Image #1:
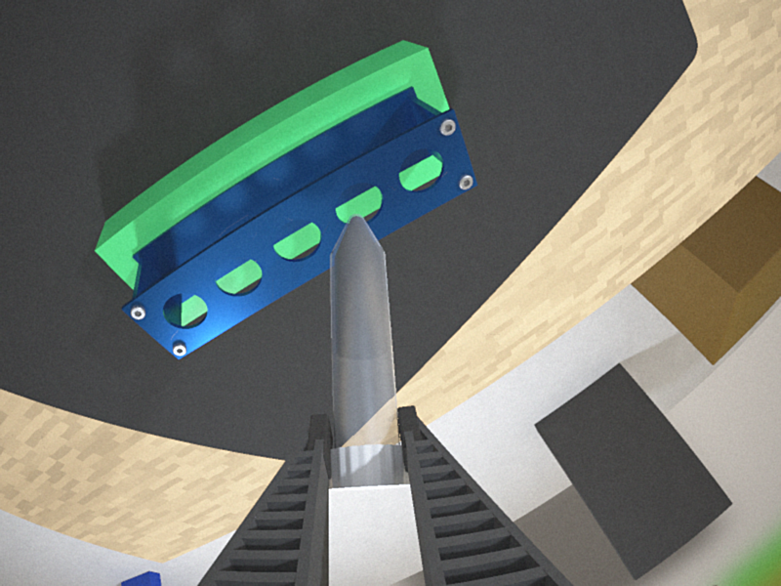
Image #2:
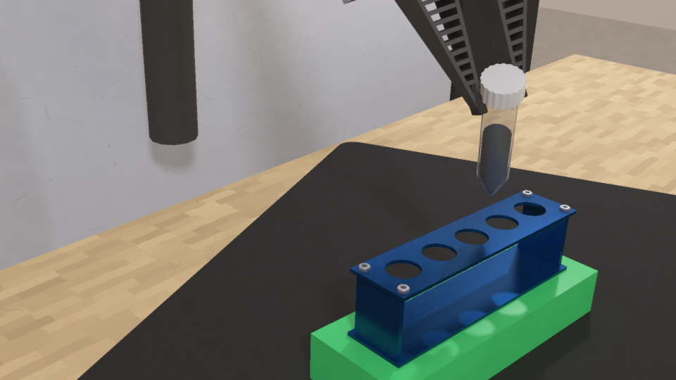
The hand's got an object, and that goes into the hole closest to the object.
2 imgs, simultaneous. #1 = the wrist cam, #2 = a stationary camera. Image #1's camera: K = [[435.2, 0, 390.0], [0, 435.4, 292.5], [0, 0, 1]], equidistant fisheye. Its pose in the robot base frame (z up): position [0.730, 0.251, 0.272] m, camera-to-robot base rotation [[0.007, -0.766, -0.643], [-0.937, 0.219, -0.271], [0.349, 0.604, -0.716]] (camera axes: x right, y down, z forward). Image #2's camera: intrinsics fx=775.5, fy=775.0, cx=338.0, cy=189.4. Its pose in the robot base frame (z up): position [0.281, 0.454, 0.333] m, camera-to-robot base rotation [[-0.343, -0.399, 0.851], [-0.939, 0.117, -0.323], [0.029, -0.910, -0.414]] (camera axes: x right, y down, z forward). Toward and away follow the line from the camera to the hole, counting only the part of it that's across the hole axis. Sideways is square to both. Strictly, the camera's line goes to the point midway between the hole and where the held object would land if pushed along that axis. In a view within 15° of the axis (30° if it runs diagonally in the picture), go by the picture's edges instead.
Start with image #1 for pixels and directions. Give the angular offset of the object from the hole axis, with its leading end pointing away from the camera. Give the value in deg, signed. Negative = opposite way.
-14
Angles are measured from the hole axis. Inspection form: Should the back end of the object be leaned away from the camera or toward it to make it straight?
The back end should be leaned 14° toward the camera.
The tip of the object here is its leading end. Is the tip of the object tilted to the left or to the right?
The tip is tilted to the right.
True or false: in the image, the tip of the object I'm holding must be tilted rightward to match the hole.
False
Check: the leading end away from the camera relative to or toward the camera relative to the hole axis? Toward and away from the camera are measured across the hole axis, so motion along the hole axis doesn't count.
Toward
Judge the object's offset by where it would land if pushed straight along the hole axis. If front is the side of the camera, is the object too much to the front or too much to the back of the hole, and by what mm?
Too much to the front, 8 mm.
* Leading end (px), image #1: [356, 217]
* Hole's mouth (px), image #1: [359, 205]
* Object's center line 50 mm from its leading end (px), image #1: [361, 346]
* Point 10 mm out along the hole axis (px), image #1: [367, 216]
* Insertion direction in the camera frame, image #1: [-0.35, -0.60, 0.72]
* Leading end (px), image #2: [490, 192]
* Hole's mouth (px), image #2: [502, 222]
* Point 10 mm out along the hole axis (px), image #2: [503, 207]
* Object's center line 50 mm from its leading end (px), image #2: [496, 135]
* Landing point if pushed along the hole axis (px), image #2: [487, 219]
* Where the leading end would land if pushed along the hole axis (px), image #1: [342, 195]
